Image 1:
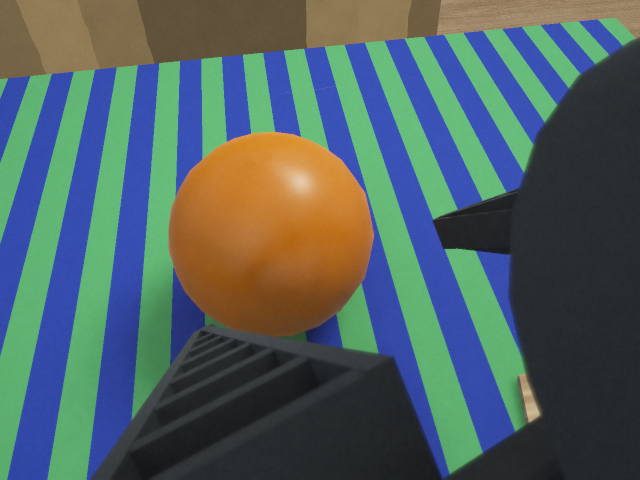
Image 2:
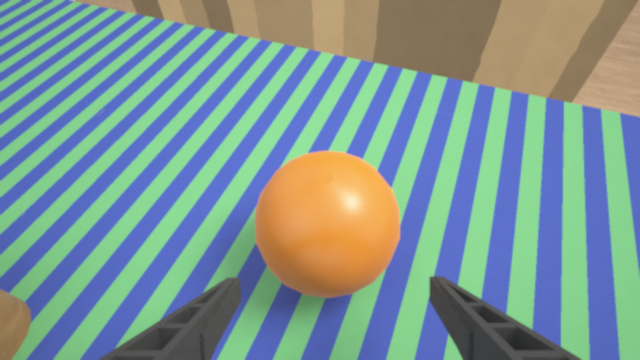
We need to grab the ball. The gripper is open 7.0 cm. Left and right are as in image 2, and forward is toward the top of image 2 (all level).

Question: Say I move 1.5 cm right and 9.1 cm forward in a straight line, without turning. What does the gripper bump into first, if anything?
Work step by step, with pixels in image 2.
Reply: Path of the gripper's tip: (334, 288) to (359, 120)
Height above the table: 4.4 cm to 4.4 cm
After 2.5 cm, a finger hits the ball at (257, 232).
Answer: The ball
